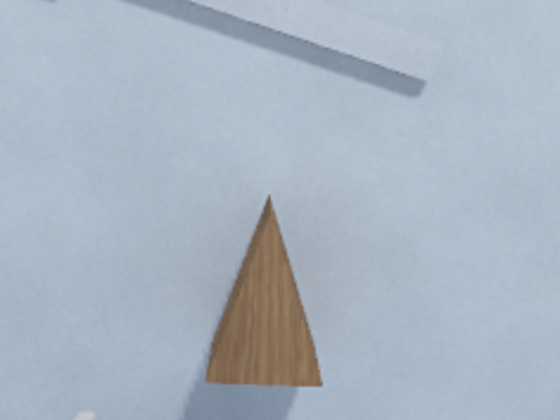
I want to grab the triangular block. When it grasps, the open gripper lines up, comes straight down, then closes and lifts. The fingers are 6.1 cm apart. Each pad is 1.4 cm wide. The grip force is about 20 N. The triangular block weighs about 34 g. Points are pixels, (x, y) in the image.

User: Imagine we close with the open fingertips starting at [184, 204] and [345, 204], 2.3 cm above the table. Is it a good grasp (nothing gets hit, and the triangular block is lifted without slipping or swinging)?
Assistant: Yes
